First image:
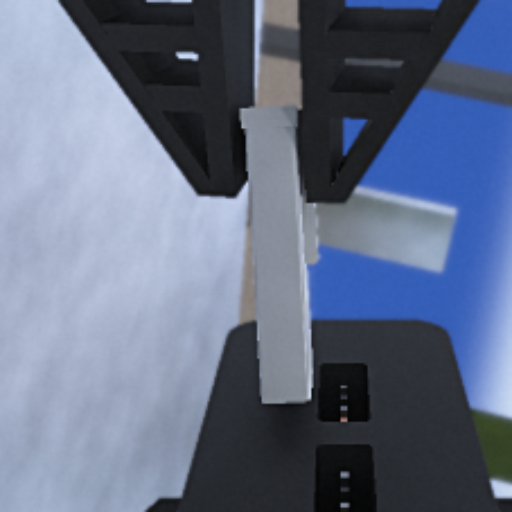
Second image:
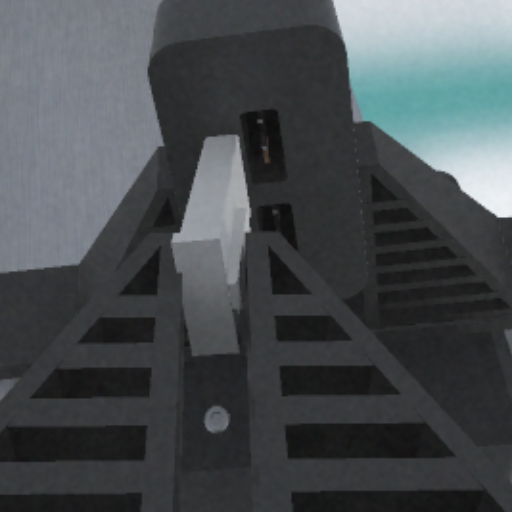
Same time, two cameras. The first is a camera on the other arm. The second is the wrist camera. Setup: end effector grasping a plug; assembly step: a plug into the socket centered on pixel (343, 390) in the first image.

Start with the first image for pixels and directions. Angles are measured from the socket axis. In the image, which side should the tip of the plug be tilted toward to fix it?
Left
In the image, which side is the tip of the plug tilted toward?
Right
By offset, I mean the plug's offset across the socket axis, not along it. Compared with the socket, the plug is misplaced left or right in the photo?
Left
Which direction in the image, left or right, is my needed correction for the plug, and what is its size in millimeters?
Right, 6.0 mm
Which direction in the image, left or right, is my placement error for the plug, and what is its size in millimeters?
Left, 6.0 mm
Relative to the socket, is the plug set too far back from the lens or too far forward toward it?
Too far forward toward the lens, 2.7 mm.
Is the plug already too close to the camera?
Yes
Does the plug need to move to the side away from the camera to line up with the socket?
Yes
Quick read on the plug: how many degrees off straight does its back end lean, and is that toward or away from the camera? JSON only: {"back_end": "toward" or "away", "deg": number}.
{"back_end": "away", "deg": 14}
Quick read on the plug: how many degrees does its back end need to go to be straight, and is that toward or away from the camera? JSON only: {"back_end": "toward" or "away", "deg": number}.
{"back_end": "toward", "deg": 14}
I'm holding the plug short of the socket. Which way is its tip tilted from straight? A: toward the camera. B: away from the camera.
A
